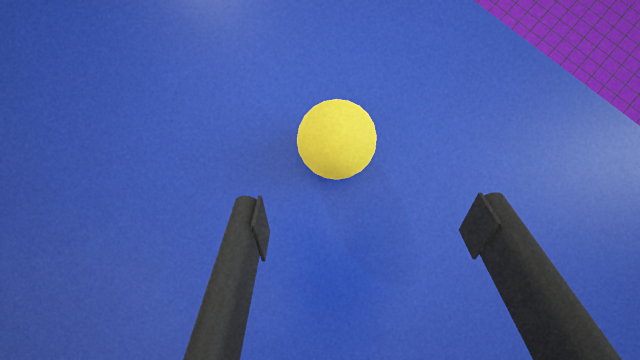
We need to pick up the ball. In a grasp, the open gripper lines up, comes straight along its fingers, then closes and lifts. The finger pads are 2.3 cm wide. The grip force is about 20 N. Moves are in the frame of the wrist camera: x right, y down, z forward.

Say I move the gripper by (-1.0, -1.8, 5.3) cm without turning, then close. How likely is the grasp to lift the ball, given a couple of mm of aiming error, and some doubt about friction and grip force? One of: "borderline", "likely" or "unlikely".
unlikely

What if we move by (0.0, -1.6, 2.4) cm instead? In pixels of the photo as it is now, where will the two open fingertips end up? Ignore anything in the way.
(276, 176) and (440, 174)

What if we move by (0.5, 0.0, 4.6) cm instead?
(290, 204) and (432, 202)

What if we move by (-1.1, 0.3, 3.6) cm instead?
(259, 211) and (410, 209)

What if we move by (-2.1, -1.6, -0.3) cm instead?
(212, 176) and (417, 173)
